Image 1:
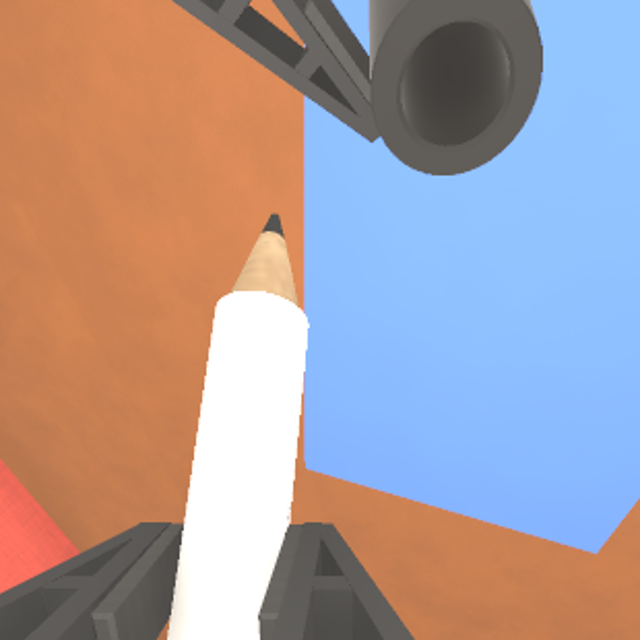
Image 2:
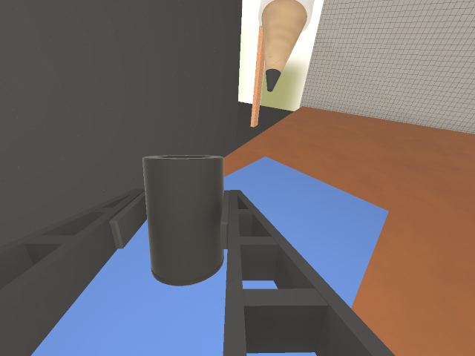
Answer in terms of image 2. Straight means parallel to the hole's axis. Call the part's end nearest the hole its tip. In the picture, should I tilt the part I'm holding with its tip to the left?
No
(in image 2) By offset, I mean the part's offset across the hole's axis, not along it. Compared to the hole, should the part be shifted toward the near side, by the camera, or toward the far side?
Toward the far side, 16 mm.
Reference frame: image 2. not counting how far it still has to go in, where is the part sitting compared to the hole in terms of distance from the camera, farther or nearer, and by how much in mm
nearer, 16 mm
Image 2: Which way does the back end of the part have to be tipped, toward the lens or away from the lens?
Toward the lens
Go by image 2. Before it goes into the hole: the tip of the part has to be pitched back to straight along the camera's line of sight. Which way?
Away from the lens
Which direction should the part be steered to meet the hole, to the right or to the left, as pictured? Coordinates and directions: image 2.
It should be steered to the left.
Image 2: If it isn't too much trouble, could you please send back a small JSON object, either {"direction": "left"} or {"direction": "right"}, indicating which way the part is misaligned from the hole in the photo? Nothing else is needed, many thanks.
{"direction": "right"}
